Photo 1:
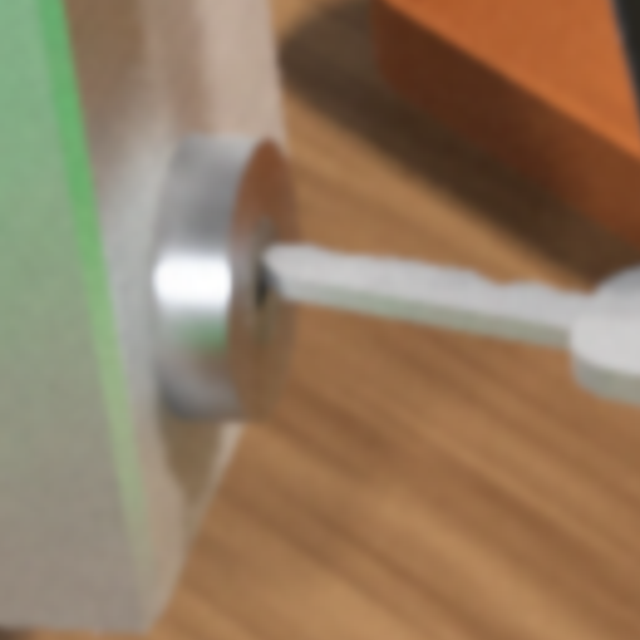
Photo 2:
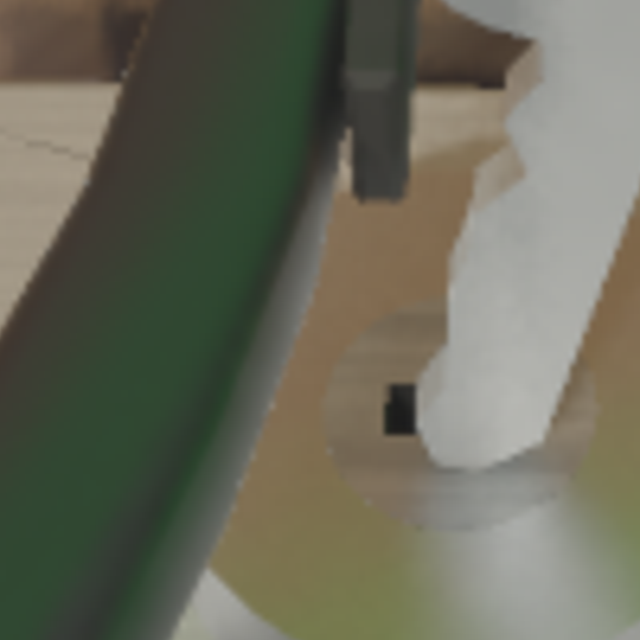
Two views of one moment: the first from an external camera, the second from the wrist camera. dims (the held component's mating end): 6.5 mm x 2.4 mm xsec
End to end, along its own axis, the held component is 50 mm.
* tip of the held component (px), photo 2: (458, 444)
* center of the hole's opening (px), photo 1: (264, 282)
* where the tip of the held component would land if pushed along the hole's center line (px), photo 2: (458, 451)
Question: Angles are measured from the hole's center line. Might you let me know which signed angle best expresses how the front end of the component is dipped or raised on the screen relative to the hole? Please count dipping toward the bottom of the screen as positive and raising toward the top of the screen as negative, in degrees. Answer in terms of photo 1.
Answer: -6.6°
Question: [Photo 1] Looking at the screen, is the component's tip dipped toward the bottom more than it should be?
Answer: No
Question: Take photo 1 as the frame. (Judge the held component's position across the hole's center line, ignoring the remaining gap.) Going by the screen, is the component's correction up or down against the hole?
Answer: The correction is down on the screen.
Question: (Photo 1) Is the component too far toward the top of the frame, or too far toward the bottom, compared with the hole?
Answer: Too far toward the top
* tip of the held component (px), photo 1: (267, 263)
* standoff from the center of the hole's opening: 0.0006 m
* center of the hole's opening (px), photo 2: (460, 410)
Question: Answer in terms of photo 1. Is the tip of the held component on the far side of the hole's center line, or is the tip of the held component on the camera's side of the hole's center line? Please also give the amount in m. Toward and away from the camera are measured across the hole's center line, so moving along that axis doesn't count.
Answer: camera's side, 0.0012 m
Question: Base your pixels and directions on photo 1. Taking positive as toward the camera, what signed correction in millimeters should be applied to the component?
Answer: -1.2 mm
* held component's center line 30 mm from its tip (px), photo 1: (568, 317)
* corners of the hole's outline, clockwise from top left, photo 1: (271, 250), (274, 274), (257, 313), (254, 289)
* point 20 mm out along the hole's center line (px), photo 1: (477, 294)
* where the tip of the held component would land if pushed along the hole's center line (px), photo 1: (261, 263)
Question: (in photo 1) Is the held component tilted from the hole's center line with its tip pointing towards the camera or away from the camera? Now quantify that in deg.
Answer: away, 10.7 deg
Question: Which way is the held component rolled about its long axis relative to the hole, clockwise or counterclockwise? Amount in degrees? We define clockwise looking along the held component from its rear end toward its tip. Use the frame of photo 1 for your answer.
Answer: 0.0 deg
